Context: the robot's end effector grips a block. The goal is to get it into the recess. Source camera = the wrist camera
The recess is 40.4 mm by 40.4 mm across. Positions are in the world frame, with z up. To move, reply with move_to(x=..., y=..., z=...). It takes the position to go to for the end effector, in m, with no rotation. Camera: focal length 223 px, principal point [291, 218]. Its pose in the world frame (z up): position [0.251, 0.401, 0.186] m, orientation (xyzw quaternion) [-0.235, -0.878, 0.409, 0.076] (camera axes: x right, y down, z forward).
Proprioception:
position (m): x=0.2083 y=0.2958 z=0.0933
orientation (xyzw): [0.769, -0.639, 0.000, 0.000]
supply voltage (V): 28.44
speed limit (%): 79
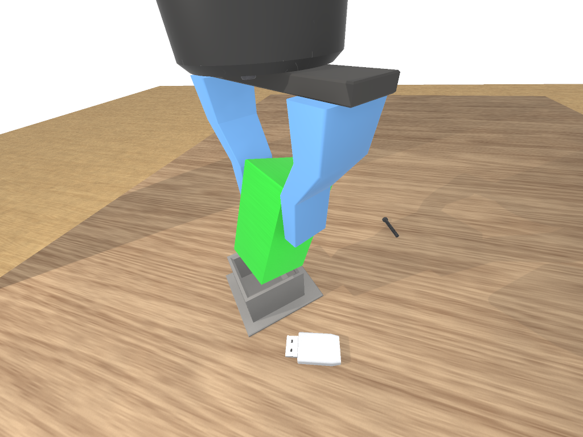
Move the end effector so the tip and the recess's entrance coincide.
move_to(x=0.2109, y=0.2857, z=0.0754)
